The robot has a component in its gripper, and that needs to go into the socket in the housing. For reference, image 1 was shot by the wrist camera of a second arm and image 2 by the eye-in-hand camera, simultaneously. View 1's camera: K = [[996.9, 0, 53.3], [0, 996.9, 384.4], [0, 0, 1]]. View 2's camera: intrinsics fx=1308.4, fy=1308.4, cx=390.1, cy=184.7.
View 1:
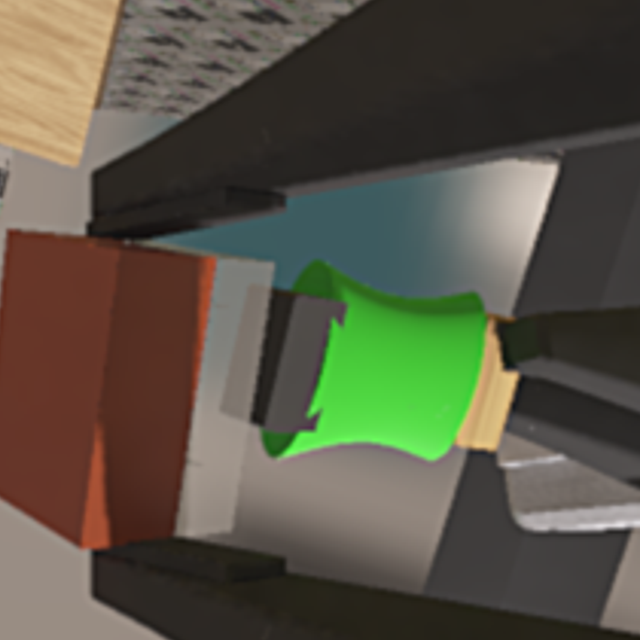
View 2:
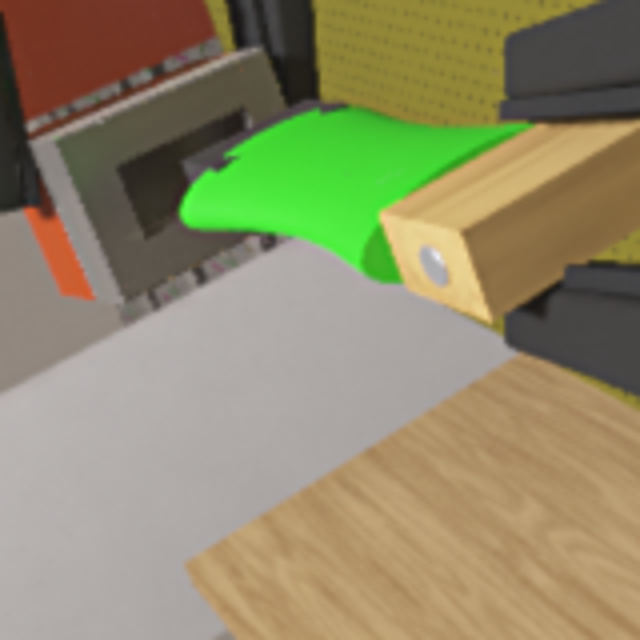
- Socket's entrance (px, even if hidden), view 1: (191, 379)
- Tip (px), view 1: (256, 356)
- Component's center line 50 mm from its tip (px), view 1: (444, 375)
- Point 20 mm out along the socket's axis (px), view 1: (294, 378)
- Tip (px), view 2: (254, 160)
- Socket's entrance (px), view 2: (196, 171)
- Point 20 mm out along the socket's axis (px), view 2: (265, 168)
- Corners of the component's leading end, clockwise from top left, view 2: (182, 160), (300, 102), (322, 160), (207, 220)
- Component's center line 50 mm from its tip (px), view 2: (472, 197)
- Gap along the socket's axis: 11.5 mm
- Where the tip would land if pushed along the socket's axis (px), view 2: (216, 162)
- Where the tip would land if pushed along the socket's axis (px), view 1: (194, 355)
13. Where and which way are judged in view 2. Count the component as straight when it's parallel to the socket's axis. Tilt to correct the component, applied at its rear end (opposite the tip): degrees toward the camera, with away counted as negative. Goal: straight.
-3°
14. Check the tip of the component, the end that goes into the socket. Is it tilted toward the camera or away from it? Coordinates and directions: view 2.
Away from it
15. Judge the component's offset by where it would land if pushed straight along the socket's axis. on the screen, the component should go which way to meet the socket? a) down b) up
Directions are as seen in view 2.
a
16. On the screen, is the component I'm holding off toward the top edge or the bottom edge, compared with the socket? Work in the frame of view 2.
top
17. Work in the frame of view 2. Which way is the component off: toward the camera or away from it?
Away from the camera, 3.0 mm.
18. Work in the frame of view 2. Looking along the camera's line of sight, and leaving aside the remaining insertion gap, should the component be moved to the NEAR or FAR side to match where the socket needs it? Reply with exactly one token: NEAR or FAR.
NEAR
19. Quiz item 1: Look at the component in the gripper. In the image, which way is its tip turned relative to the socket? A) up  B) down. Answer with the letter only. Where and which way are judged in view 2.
A
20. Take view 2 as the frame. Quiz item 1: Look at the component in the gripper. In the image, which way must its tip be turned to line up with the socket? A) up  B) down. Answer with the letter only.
B
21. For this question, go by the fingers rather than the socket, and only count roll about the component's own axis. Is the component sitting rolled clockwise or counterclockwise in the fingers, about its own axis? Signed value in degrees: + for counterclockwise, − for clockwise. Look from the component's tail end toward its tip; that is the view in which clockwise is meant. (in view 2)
+26
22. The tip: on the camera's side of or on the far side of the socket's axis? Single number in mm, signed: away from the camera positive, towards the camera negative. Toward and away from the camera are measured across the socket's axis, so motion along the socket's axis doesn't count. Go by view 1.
-0.6
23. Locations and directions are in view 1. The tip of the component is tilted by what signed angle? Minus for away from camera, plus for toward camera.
+5°
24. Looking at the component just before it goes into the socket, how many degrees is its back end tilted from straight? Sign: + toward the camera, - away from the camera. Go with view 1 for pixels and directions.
-5°
